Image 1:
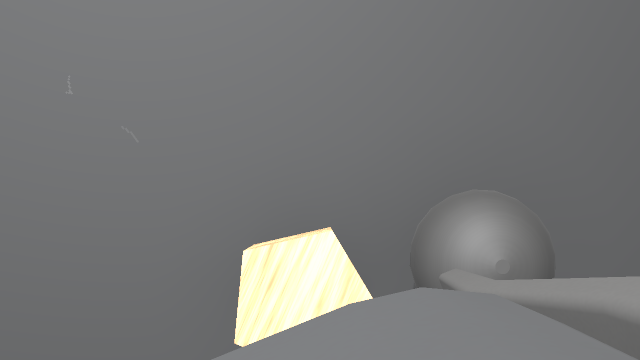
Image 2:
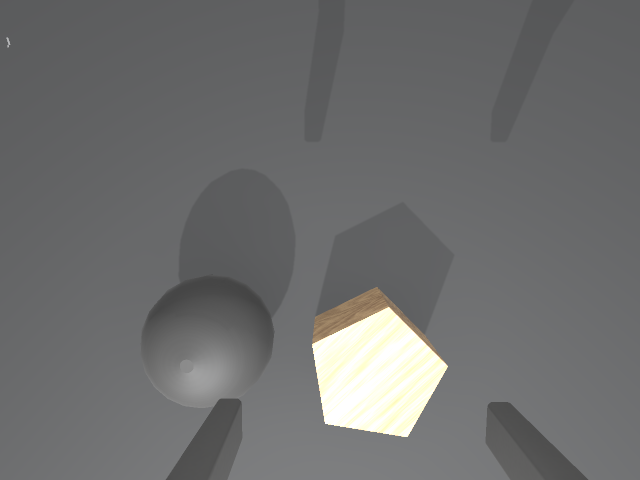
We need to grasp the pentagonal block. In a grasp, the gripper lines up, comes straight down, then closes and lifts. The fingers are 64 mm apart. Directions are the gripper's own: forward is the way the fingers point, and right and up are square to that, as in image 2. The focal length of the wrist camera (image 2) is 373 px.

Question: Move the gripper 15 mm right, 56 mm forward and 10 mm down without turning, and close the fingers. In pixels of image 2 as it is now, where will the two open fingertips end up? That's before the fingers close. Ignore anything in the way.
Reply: (309, 365) and (464, 367)

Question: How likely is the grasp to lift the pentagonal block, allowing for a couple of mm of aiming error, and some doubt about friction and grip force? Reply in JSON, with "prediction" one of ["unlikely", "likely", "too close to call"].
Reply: {"prediction": "likely"}

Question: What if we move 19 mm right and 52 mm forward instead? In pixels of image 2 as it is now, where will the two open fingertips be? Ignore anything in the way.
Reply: (318, 346) and (478, 347)
